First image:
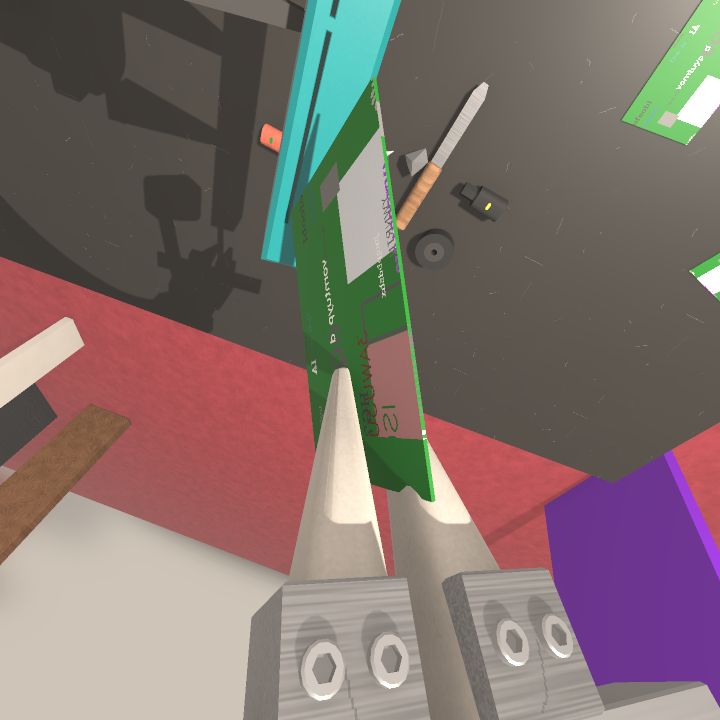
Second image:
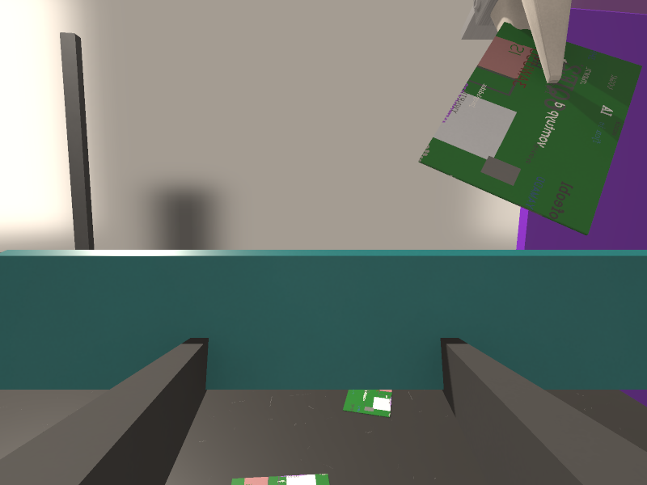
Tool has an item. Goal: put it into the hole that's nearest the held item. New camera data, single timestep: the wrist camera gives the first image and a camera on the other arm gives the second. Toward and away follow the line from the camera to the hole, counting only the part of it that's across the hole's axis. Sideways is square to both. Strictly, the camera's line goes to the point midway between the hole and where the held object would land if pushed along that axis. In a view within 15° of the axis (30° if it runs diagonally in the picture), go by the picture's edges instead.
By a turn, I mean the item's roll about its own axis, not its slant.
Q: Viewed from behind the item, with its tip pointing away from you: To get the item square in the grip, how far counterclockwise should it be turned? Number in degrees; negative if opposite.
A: 9
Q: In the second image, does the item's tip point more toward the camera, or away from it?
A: toward
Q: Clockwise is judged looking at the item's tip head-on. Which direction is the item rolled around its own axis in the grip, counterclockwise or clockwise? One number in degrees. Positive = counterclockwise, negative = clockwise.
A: 9
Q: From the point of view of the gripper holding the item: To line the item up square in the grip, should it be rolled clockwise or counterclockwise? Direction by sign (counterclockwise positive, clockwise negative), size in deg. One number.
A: 9
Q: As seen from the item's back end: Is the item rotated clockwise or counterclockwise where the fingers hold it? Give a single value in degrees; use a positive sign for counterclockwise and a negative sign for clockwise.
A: -9
